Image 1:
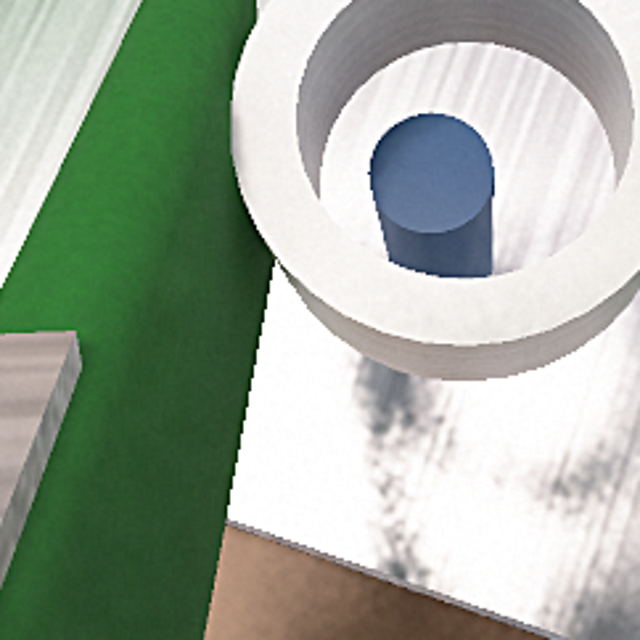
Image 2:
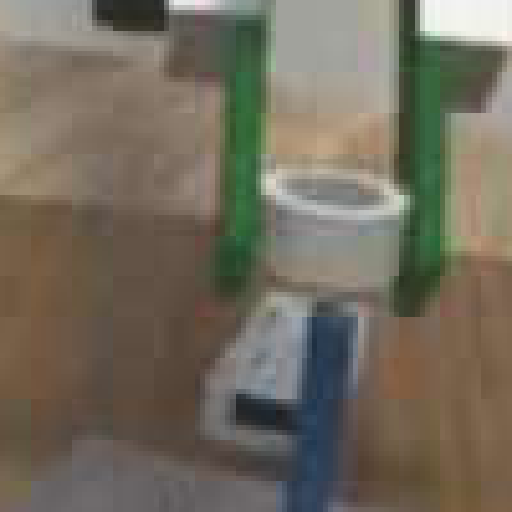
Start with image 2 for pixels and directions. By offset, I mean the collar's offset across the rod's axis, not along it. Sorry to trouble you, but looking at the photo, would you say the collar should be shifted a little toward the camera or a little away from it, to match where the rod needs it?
toward
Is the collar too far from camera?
Yes
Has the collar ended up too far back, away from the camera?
Yes
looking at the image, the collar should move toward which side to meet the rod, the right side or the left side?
the right side
